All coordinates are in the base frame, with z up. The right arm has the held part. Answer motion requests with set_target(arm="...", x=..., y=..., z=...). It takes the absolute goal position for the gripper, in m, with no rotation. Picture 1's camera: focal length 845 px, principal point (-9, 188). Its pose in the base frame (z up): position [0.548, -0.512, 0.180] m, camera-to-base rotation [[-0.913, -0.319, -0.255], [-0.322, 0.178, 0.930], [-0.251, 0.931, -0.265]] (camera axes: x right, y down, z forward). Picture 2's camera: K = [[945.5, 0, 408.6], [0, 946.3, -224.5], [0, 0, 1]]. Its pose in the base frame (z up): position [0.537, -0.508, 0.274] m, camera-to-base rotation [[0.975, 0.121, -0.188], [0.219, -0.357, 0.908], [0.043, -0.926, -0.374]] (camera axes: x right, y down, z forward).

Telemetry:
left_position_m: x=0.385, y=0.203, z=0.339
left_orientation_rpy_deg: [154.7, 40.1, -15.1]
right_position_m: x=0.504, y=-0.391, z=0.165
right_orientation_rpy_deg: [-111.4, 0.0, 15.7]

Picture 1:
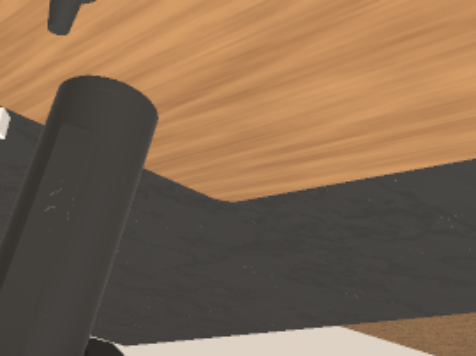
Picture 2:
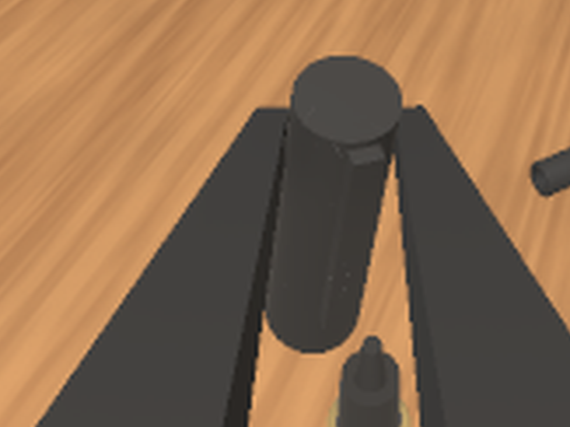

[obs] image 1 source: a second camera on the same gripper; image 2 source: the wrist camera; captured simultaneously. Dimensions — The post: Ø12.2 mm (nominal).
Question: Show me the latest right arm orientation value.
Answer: [-111.4, 0.0, 15.7]
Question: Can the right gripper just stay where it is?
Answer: set_target(arm="right", x=0.504, y=-0.391, z=0.165)
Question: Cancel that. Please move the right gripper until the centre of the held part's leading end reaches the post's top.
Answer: set_target(arm="right", x=0.514, y=-0.387, z=0.154)
